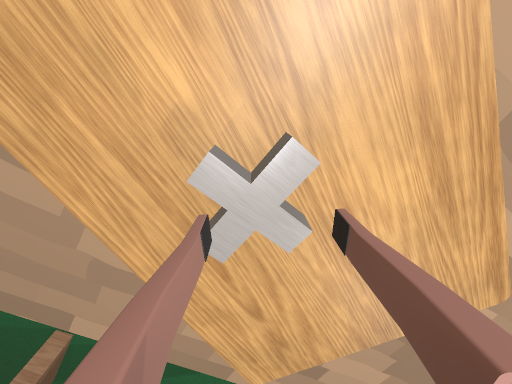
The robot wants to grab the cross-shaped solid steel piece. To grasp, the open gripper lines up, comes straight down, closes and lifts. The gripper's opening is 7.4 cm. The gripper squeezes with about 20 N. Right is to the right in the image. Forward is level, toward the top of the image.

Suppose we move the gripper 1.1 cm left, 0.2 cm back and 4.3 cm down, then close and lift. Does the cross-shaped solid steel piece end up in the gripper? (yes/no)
yes
